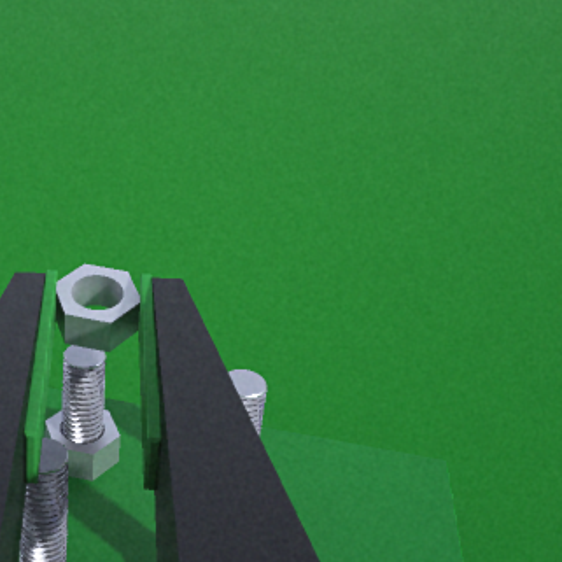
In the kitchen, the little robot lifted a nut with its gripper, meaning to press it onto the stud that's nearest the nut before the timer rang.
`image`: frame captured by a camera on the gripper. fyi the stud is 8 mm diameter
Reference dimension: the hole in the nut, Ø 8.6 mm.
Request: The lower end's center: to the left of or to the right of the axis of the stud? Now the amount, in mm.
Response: Right, 1.8 mm
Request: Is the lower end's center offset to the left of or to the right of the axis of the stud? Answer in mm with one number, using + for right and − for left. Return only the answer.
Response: +1.8
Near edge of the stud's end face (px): x=84, y=367
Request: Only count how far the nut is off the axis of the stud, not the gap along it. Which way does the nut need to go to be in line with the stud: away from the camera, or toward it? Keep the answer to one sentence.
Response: It needs to go away from the camera.
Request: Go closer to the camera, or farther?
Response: Farther.
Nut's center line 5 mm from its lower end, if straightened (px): x=96, y=297
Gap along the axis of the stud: 12.9 mm
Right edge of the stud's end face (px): x=105, y=355
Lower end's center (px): x=95, y=322
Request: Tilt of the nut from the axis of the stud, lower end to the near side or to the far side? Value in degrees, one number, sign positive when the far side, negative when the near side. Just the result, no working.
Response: +9
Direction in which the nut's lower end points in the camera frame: [-0.01, 0.80, 0.59]
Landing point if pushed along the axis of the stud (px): x=93, y=384
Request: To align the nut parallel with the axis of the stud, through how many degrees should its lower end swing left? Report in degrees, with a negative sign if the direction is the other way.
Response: 0
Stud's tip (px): x=84, y=354
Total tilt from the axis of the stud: 9°
